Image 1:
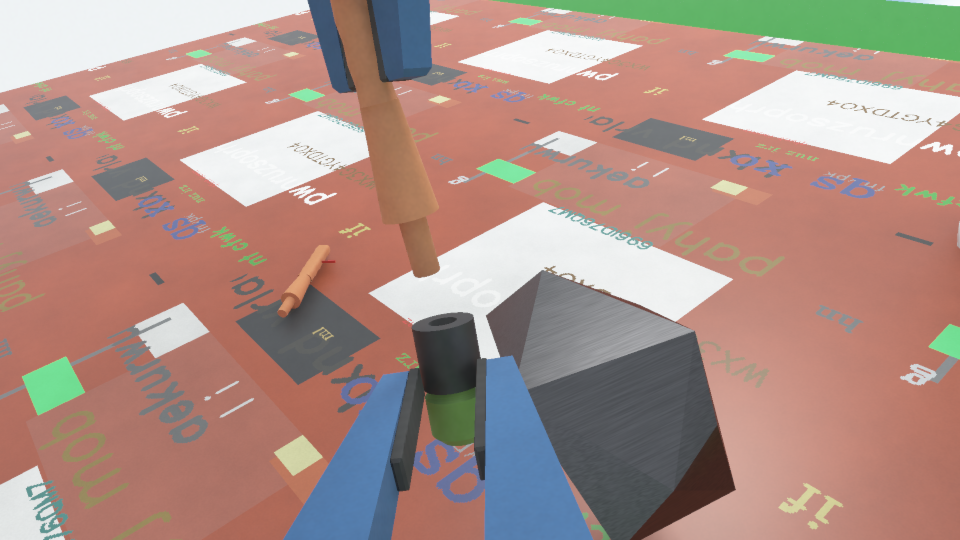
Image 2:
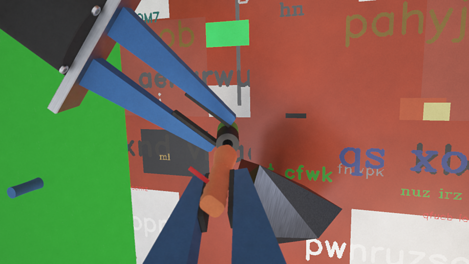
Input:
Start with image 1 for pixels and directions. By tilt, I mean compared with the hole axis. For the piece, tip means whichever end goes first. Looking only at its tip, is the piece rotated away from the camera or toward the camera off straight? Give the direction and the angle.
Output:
Away from the camera, 7°
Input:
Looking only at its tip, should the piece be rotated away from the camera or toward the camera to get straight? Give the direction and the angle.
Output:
Toward the camera, 7°
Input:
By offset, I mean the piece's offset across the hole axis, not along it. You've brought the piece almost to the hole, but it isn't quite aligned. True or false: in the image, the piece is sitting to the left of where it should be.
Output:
True
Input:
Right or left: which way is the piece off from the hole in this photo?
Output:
It's off to the left.
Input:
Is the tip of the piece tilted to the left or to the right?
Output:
The tip is tilted to the right.
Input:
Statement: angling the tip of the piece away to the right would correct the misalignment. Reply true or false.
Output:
false
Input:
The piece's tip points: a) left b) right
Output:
b
